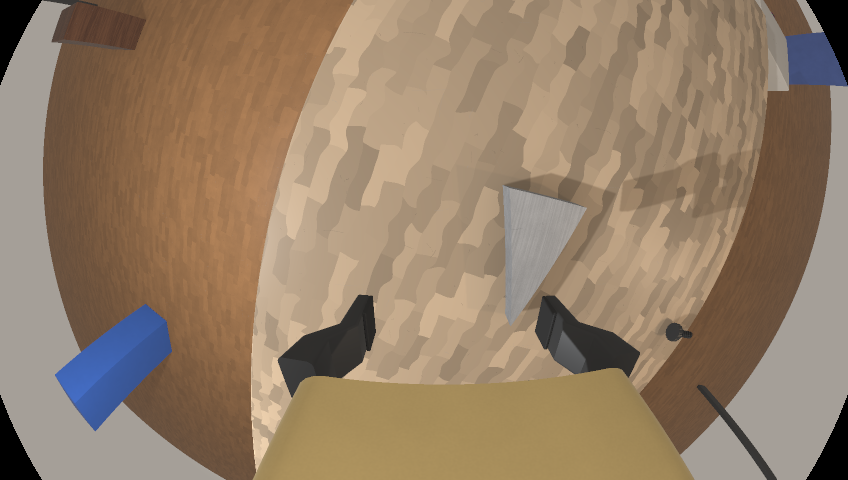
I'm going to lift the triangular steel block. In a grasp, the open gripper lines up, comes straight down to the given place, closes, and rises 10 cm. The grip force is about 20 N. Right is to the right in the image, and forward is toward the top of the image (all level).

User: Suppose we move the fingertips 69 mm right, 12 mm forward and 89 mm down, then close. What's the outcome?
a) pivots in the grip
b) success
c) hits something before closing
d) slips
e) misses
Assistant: b

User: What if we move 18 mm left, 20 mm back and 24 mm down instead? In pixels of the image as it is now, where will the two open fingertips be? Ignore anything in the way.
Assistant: (355, 318) and (492, 321)
